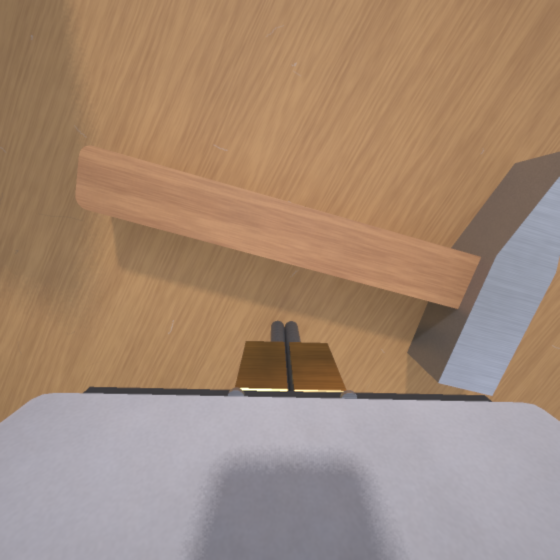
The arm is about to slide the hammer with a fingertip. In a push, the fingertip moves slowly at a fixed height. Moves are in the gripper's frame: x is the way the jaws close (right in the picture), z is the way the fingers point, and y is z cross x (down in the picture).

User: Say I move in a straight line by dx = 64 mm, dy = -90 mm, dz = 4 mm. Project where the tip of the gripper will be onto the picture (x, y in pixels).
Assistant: (417, 171)

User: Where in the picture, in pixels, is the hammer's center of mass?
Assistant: (463, 288)

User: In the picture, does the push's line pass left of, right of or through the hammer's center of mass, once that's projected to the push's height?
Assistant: Left of it

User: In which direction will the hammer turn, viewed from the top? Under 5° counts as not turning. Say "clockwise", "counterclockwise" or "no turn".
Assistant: clockwise

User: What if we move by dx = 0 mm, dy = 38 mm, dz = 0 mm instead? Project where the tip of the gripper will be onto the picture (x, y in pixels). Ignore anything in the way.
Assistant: (281, 390)

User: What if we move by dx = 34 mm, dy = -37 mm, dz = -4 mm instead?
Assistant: (352, 276)

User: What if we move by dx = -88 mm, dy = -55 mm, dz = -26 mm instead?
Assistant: (75, 235)

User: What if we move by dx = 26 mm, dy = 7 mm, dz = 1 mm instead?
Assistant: (328, 346)

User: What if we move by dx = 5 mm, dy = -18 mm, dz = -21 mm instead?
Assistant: (296, 321)

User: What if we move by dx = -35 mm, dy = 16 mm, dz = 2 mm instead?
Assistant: (224, 356)
